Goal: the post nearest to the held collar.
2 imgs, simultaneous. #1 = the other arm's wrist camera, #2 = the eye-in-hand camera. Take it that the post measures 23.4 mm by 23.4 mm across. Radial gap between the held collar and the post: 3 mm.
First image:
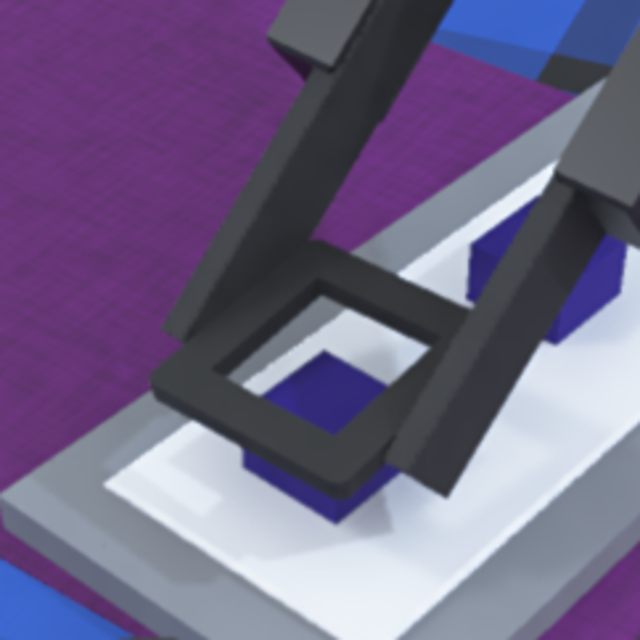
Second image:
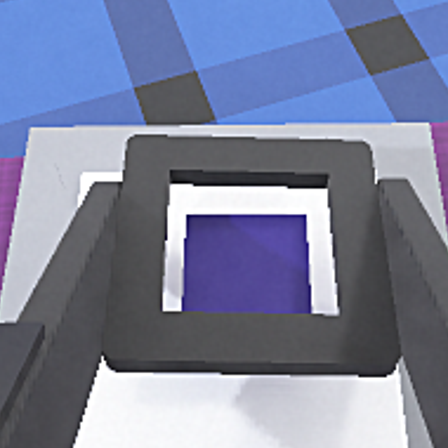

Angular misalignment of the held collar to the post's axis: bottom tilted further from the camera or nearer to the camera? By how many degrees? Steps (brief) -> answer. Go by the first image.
If it were straight, the held collar would be seen about 50° from end-on
It's seen about 47° from end-on
Its back end leans 50 - 47 = 3° nearer to the camera, so its bottom points further from the camera
Answer: 3° further
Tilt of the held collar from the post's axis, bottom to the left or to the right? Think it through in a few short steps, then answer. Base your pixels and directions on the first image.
Bottom at (329, 371)
10 mm back along its center line: (322, 330)
If it were straight, that would be at (329, 327)
The difference has a component of 7.4 px to the left
At about 5.69 px/mm, that's 7.4 / 5.69 = 1.3 mm
Its back end leans asin(1.3 / 10) = 7° that way, so its bottom points to the right
Answer: Right
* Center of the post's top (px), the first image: (330, 406)
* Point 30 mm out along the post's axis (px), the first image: (330, 273)
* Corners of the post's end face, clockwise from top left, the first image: (239, 410), (324, 348), (420, 402), (336, 468)
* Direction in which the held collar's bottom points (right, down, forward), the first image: [0.10, 0.64, 0.76]
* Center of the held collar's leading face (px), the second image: (249, 252)
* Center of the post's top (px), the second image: (246, 268)
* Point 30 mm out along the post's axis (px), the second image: (244, 183)
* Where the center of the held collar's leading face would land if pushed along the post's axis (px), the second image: (249, 271)
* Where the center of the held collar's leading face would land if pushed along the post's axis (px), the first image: (329, 403)
